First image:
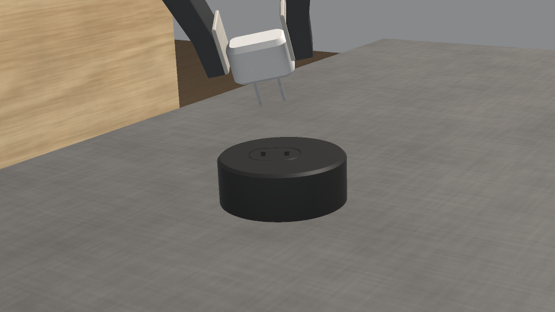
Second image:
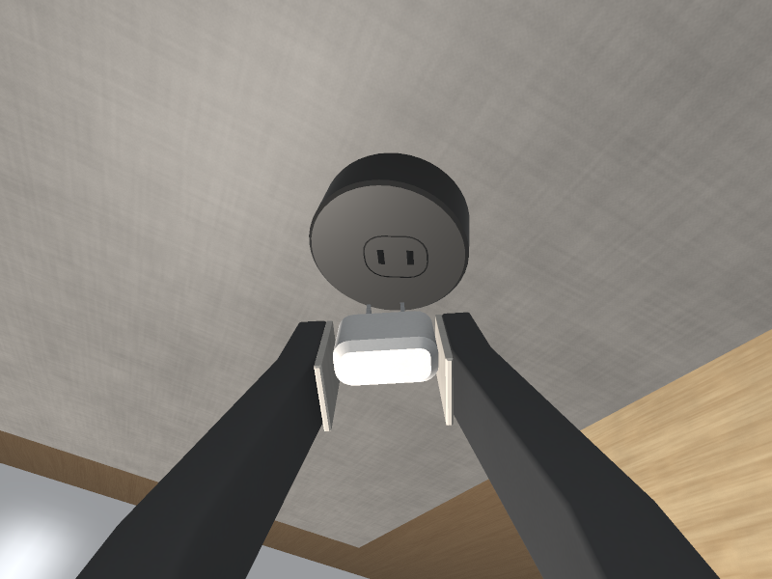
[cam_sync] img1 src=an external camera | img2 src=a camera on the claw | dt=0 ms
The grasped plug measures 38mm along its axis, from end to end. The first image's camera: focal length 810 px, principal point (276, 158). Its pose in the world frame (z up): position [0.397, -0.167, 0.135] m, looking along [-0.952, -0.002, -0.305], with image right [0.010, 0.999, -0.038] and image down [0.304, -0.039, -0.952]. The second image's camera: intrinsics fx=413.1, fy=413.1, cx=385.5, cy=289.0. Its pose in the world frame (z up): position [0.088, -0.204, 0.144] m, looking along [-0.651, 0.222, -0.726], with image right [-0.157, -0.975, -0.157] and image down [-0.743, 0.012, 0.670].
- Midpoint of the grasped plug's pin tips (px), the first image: (272, 100)
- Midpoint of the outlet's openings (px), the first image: (274, 153)
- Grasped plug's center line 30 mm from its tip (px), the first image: (259, 51)
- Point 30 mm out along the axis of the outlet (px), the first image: (272, 99)
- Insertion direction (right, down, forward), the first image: [0.04, 0.95, 0.30]
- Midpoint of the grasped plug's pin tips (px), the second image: (385, 310)
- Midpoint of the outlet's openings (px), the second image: (395, 257)
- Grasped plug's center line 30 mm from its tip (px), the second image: (385, 352)
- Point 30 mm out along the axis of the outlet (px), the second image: (384, 306)
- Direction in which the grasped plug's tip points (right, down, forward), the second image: [0.00, -0.40, 0.92]
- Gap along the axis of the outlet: 28.7 mm
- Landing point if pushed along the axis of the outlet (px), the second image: (396, 263)
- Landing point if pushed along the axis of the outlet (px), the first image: (274, 151)

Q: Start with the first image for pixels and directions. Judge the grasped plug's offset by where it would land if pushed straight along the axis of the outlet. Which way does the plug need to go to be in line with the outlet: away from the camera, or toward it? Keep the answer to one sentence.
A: It needs to go toward the camera.

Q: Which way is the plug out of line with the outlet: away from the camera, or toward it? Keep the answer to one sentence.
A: It is out of line away from the camera.

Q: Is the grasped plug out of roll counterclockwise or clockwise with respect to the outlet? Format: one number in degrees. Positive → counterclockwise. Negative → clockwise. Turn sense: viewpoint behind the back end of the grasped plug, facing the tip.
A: 0.0

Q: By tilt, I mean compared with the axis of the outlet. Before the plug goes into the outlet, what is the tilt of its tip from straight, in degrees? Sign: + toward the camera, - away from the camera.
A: -17.8°
